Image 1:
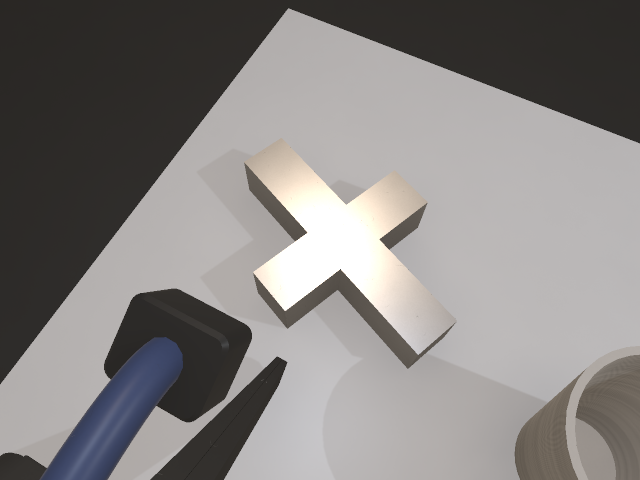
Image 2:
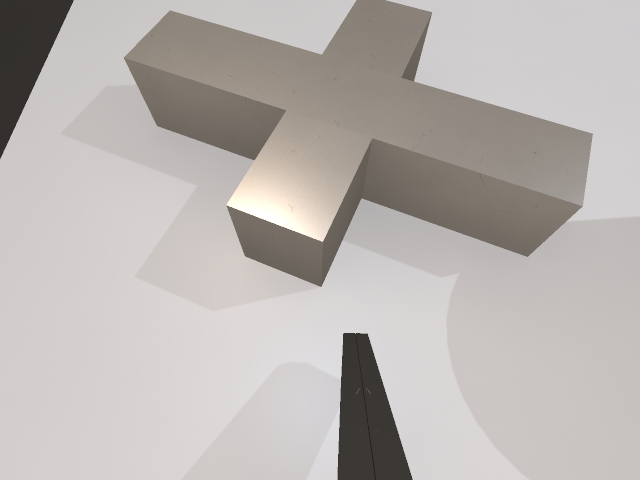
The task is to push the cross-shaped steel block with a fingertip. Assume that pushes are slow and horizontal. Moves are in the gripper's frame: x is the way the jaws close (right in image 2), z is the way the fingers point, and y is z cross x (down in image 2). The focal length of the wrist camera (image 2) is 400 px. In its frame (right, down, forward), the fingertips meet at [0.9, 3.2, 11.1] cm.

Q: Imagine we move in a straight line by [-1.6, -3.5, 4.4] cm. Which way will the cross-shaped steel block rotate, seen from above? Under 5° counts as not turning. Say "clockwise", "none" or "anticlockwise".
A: clockwise

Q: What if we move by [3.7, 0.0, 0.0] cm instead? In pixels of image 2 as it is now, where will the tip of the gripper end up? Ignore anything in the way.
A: [485, 356]

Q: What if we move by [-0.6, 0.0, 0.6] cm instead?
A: [332, 340]

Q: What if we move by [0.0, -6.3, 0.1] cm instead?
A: [367, 121]
